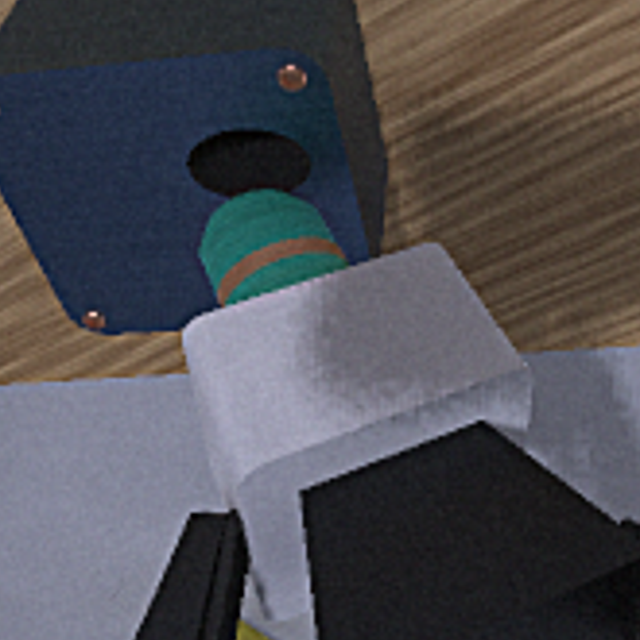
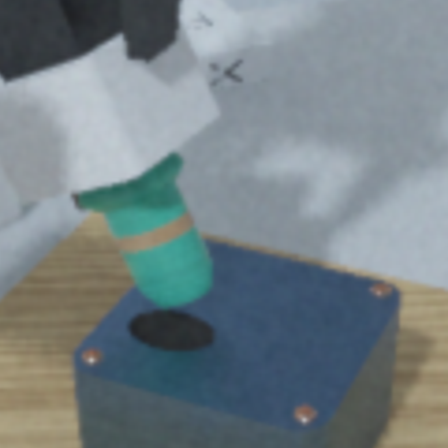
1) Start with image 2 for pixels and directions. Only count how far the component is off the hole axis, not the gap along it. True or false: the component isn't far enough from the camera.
False
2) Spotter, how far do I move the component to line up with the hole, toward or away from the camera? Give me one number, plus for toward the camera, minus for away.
+5.8 mm
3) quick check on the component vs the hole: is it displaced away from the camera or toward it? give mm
away from the camera, 5.8 mm
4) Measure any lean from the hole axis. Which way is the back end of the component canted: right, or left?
It's canted left.
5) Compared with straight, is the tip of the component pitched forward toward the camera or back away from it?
The tip is pitched forward toward the camera.
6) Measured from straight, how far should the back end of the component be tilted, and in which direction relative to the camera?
15°, toward the camera
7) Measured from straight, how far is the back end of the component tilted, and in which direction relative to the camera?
15°, away from the camera
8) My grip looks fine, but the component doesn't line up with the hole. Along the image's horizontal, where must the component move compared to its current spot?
To the left of it.
